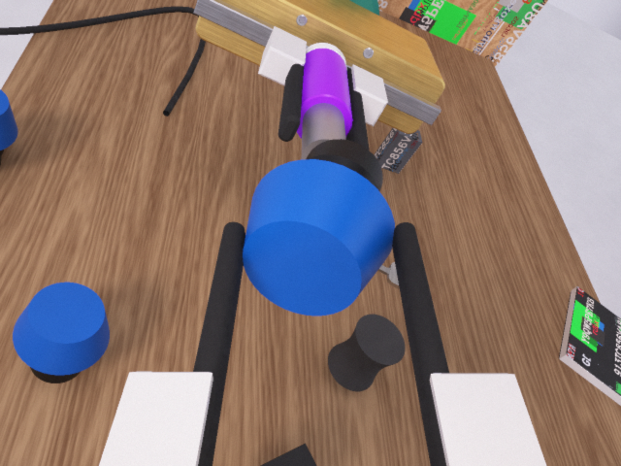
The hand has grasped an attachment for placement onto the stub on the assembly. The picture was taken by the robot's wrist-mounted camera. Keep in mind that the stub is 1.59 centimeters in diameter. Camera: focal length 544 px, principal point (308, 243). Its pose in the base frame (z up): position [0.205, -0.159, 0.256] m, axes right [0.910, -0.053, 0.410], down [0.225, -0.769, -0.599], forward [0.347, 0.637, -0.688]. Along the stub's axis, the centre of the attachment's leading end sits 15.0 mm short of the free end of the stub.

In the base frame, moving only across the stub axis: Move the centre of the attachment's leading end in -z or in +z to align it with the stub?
-z

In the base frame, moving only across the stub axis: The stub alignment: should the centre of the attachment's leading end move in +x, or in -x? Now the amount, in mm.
3.7 mm -x

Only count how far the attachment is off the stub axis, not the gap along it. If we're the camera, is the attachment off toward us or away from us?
toward us

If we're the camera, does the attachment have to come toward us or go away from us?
away from us

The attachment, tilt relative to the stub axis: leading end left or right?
right

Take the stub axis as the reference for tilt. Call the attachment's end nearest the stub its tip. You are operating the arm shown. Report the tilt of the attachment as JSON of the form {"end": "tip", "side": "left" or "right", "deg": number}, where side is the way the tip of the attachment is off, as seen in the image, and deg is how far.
{"end": "tip", "side": "right", "deg": 15}

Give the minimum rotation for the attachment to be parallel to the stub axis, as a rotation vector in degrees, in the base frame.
[-6, 3, 14]
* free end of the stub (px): (324, 160)
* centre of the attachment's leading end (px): (343, 174)
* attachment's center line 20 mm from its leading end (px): (327, 211)
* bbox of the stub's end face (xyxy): [301, 139, 347, 180]
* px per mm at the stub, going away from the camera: 2.6
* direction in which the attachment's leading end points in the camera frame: [0.28, -0.61, 0.74]
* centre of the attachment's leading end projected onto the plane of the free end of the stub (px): (341, 151)
